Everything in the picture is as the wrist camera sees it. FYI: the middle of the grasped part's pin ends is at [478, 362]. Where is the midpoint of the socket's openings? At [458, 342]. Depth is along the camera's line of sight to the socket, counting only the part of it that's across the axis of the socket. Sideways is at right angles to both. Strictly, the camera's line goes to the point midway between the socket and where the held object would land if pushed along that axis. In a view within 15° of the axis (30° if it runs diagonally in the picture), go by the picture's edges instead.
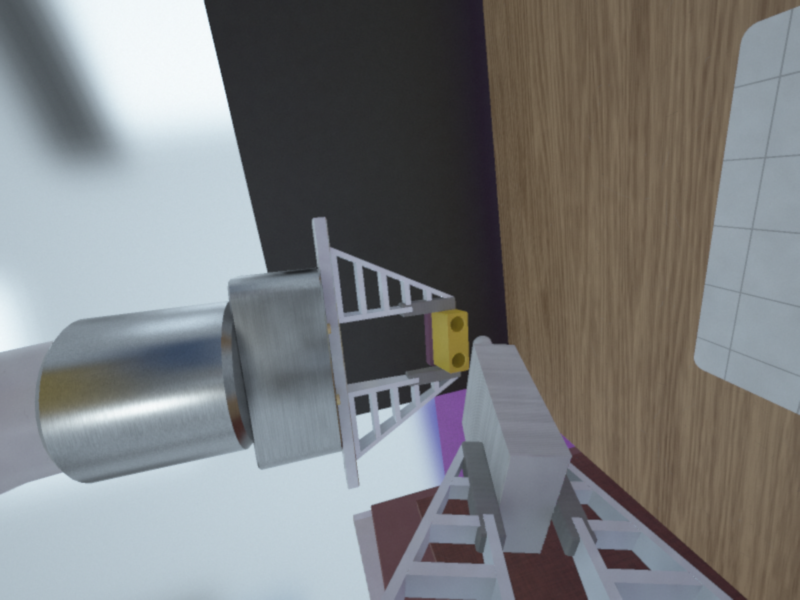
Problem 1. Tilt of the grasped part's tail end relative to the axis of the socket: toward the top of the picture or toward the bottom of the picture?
down
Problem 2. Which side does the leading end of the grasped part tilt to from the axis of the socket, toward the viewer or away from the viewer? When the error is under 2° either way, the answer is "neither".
away
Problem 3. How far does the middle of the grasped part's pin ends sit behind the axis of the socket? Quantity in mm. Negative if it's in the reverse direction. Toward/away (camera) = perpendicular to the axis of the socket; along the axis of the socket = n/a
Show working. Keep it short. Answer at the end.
Leading end at [478, 362], socket at [458, 342]
Gap along the axis ≈ 28.0 mm
Pushed straight in, it lands at [445, 347]
Its miss has a component of 10.3 px toward the viewer
Scale that way ≈ 1.69 px/mm
Offset = 10.3 / 1.69 = 6.1 mm
Answer: -6.1
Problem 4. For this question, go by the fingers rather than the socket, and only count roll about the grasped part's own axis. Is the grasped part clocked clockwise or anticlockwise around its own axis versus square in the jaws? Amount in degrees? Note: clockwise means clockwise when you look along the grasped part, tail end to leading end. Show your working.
Across its leading end, its midline runs from [470, 361] to [487, 362]
Square in the fingers, that would run from [470, 361] to [487, 362]
So it's rolled about 0°
Answer: 0°
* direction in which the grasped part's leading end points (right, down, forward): [0.01, -0.42, 0.91]
